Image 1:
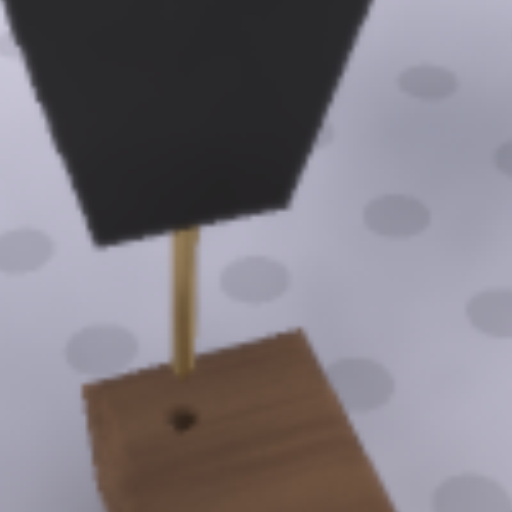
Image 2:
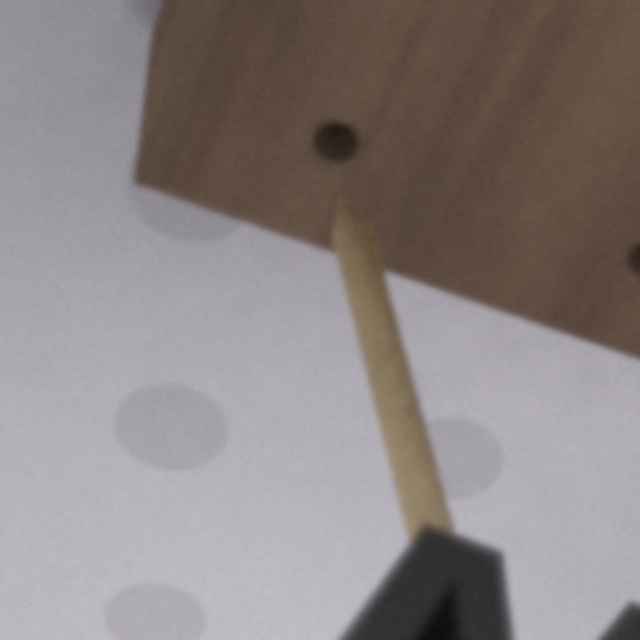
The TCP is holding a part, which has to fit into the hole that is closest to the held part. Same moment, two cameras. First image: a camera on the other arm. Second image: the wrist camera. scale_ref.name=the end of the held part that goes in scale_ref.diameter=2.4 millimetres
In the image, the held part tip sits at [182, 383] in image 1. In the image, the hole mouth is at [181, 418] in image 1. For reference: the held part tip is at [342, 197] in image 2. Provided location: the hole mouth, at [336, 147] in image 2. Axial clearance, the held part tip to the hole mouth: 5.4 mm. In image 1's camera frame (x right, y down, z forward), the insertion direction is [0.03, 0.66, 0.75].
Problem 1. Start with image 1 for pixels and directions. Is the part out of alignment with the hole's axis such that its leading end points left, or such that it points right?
left
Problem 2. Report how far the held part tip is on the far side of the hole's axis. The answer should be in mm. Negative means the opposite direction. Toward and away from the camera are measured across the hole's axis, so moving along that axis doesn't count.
-0.2
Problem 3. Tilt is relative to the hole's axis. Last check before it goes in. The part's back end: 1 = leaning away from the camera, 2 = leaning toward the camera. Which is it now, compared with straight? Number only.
2
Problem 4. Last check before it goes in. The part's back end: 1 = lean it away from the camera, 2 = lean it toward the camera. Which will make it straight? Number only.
1
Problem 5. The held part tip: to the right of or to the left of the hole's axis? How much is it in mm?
0.5 mm right
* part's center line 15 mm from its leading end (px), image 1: [184, 292]
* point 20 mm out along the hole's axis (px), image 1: [169, 277]
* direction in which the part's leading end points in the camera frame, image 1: [-0.05, 0.53, 0.85]
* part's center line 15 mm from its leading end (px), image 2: [388, 372]
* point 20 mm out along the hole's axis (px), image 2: [335, 362]
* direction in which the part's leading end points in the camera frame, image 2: [-0.21, -0.80, 0.56]
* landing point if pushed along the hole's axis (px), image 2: [342, 143]
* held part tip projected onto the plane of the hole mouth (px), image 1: [185, 419]
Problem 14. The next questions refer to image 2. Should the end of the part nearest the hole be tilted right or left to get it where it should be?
right
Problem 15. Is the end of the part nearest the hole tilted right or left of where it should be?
left
